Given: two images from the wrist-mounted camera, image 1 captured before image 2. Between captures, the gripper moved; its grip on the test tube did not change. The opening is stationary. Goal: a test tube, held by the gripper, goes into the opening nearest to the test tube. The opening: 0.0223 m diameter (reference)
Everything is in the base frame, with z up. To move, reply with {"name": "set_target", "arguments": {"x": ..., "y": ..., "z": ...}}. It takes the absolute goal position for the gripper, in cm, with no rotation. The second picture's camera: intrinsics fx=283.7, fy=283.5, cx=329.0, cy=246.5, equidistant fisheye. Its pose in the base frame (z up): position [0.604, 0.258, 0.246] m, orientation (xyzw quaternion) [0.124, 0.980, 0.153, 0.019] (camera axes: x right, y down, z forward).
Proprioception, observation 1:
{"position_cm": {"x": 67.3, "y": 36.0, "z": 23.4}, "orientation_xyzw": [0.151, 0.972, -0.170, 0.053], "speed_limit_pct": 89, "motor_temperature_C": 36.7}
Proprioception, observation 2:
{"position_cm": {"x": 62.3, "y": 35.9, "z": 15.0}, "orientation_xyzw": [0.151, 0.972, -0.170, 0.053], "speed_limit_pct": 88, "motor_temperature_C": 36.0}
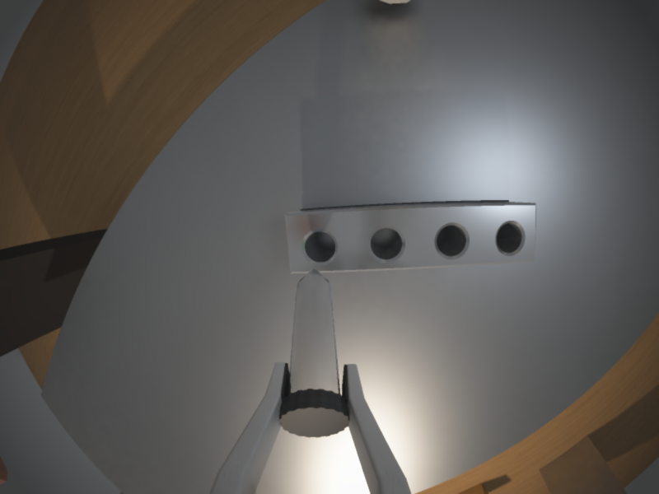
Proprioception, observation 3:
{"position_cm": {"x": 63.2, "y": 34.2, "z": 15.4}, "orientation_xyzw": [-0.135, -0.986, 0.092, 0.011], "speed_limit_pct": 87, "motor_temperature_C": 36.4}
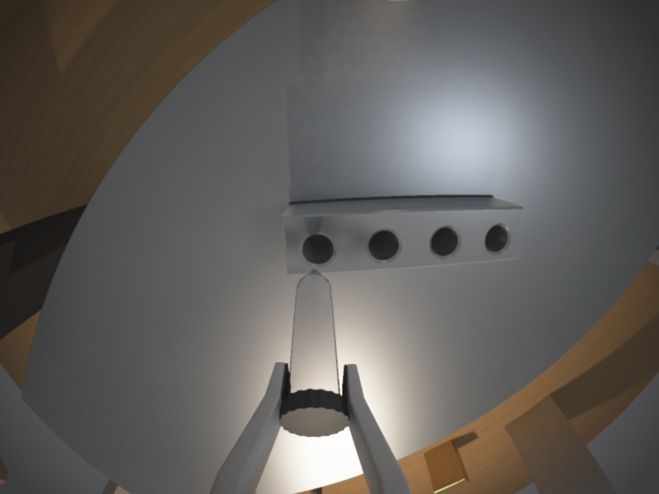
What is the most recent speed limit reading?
87%
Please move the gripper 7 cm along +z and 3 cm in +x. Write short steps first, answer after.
Now at {"x": 63.2, "y": 34.2, "z": 15.4}
Move by {"x": 3.0, "y": 0.0, "z": 7.0}
x: 63.2 + 3.0 = 66.2
y: 34.2 + 0.0 = 34.2
z: 15.4 + 7.0 = 22.4
Final answer: {"name": "set_target", "arguments": {"x": 66.2, "y": 34.2, "z": 22.4}}
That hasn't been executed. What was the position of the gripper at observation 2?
{"x": 62.3, "y": 35.9, "z": 15.0}
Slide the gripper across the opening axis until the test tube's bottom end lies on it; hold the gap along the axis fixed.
{"name": "set_target", "arguments": {"x": 62.7, "y": 33.1, "z": 15.4}}
